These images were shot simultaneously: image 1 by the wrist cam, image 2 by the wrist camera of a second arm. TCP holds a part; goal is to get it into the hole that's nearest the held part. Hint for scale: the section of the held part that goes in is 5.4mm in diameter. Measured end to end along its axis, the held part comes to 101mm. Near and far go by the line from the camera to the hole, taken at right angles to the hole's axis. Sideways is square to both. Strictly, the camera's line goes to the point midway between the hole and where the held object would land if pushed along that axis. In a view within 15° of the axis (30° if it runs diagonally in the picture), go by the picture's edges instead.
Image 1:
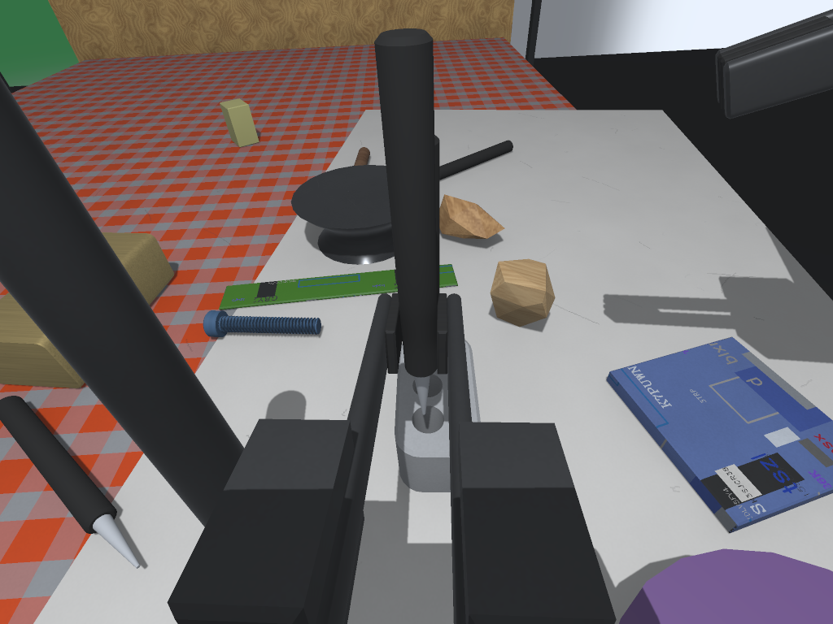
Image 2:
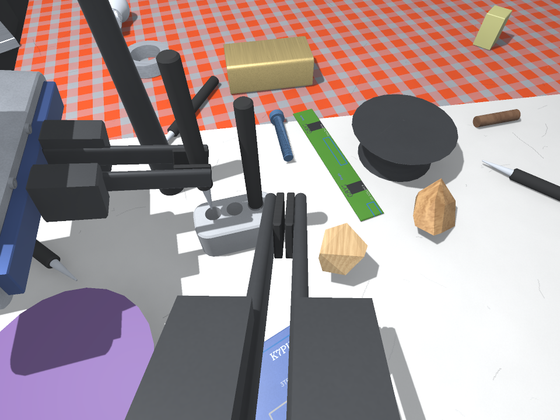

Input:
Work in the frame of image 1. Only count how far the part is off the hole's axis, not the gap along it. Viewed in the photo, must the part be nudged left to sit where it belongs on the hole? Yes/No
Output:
No
